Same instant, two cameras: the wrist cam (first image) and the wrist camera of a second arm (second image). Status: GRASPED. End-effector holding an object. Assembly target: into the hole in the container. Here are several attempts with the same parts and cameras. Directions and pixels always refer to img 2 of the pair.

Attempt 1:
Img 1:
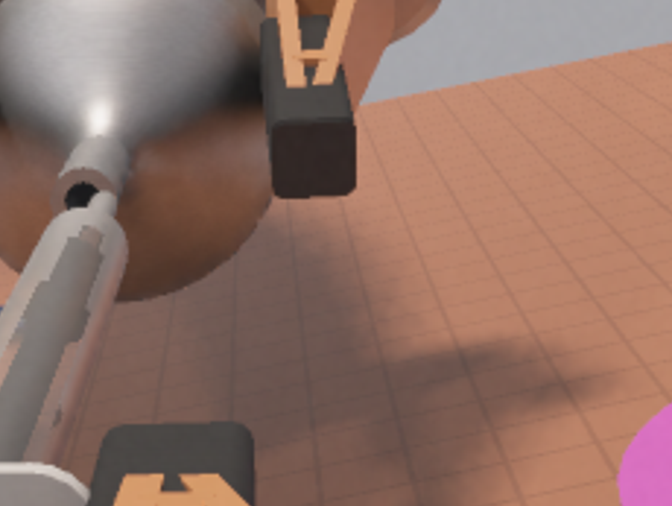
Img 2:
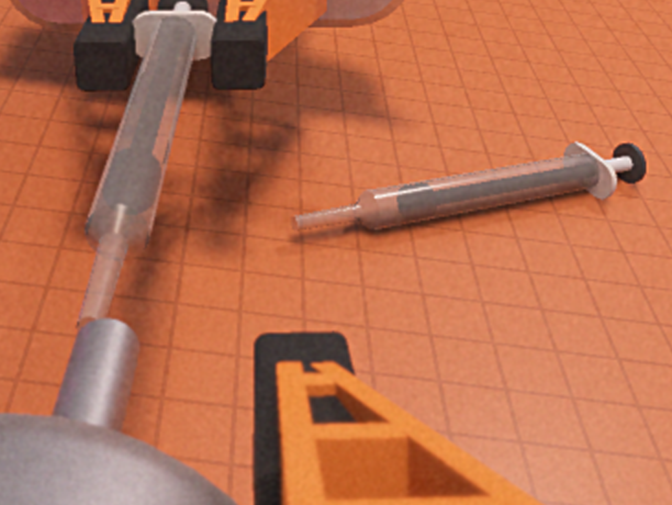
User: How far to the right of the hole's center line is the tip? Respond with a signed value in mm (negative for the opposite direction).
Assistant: -3
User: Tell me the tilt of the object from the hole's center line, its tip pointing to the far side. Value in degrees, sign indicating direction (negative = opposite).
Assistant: 0.6
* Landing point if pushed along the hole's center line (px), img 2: (84, 345)

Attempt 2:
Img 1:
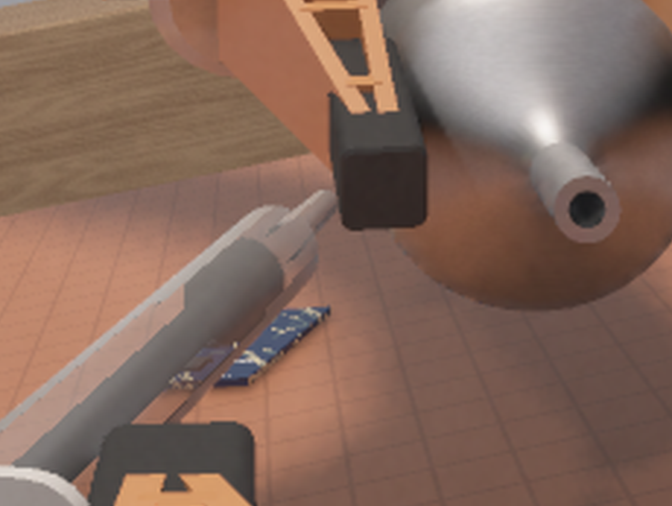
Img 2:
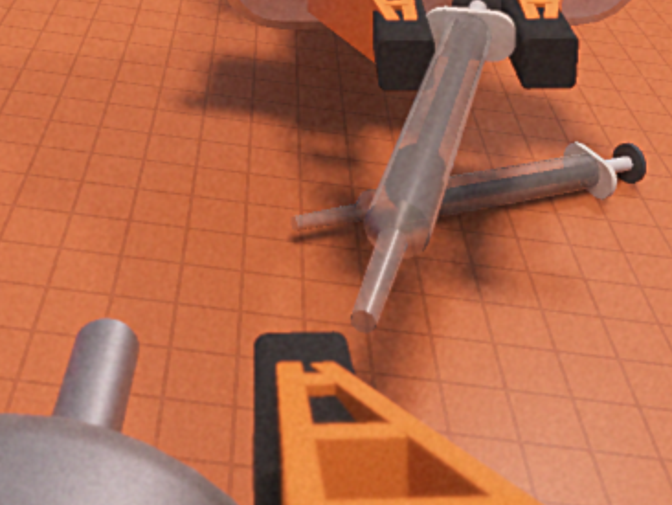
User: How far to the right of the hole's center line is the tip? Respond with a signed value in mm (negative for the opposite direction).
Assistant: 30
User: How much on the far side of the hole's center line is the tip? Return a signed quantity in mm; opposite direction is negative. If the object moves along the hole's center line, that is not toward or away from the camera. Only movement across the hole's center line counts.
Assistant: -6
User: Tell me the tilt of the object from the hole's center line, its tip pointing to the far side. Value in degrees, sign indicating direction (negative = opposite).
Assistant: 2.3
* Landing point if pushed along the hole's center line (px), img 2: (364, 331)

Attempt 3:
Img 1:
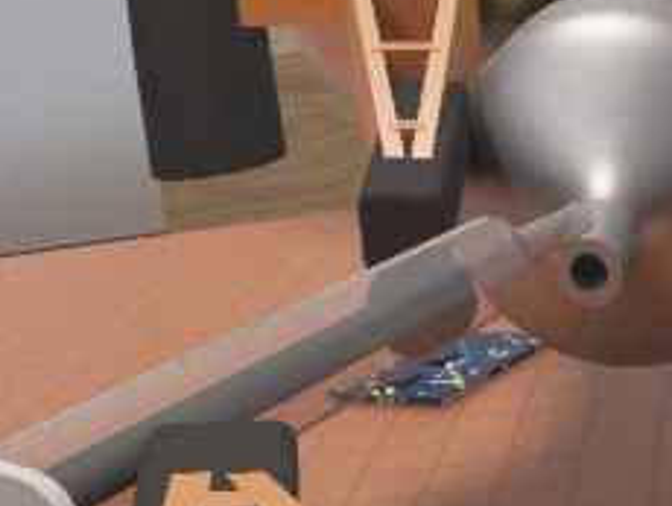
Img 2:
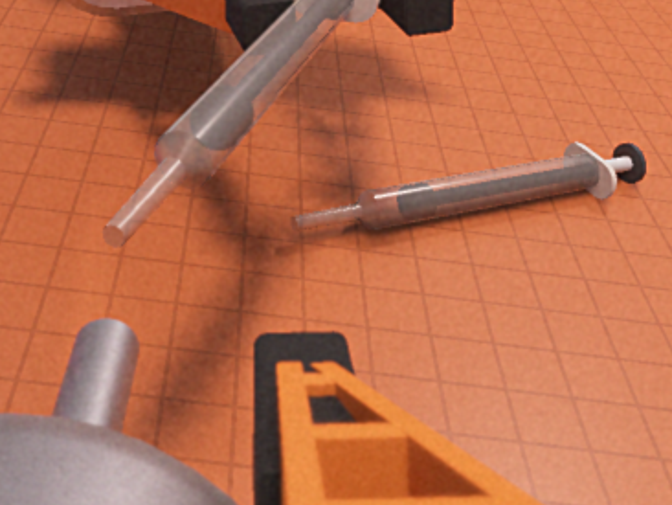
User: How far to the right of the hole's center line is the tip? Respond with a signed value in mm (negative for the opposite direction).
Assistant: -3
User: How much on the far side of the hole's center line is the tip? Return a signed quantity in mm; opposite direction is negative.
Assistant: -8
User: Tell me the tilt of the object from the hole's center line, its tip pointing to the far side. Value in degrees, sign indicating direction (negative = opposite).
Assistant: 6.0
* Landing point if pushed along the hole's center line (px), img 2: (99, 283)

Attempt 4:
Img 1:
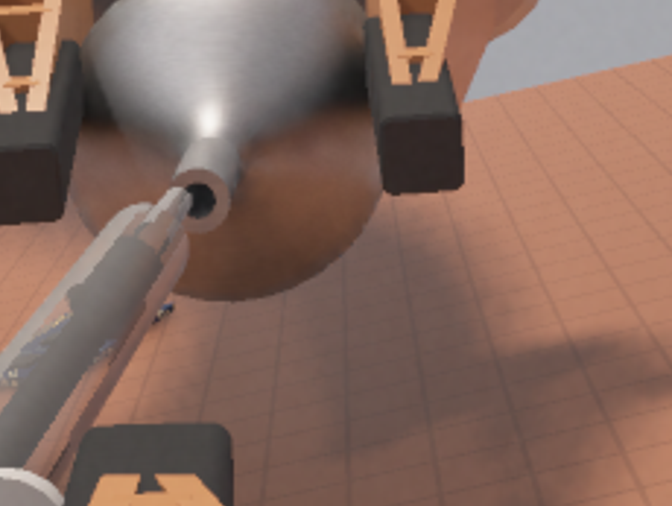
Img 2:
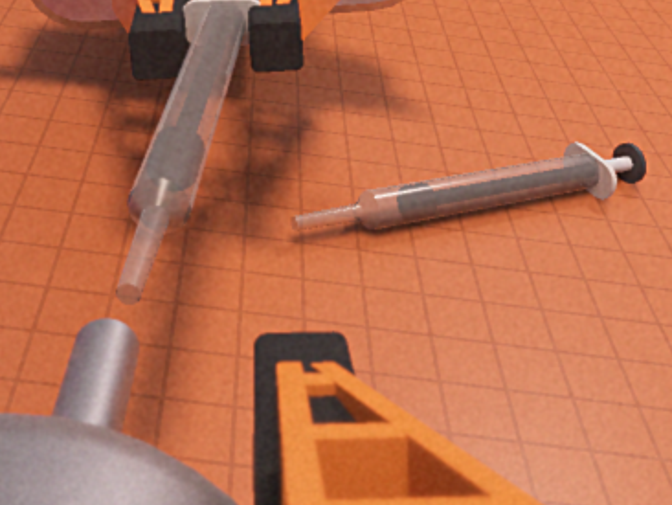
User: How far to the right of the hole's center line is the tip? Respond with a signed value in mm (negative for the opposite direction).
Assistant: 1
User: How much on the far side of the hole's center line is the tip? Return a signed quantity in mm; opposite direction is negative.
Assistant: -2
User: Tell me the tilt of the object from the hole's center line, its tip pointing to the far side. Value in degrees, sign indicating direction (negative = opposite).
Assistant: 1.3
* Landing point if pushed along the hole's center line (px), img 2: (118, 332)
